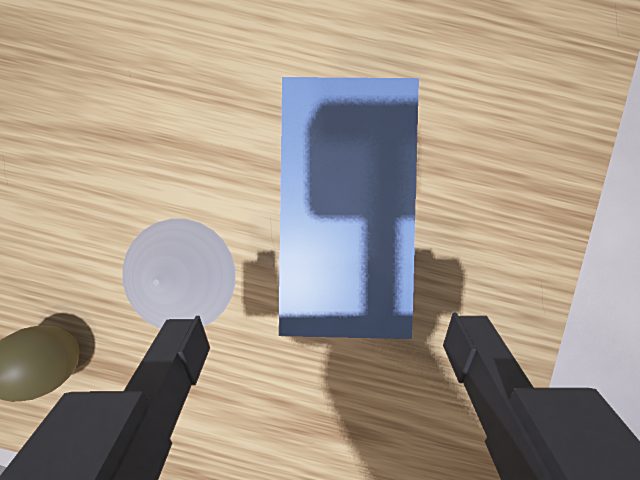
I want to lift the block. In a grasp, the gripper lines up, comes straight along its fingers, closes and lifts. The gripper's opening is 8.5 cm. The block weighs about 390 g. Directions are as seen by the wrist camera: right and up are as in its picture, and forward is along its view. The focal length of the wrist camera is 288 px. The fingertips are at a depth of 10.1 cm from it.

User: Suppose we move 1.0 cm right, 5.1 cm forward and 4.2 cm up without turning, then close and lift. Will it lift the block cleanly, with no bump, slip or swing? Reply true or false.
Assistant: true

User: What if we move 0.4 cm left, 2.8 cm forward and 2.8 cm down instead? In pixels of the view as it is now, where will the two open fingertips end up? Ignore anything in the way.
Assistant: [221, 372] and [410, 371]

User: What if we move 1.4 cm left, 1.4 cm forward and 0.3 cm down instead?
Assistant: [185, 329] and [396, 326]

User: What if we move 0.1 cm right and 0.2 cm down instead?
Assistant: [207, 337] and [449, 334]

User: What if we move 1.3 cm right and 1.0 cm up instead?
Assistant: [242, 302] and [483, 299]

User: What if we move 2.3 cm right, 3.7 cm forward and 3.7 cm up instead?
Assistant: [283, 230] and [460, 227]

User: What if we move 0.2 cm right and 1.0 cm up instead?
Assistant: [212, 304] and [454, 301]

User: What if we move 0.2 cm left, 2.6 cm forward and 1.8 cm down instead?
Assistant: [224, 354] and [416, 352]
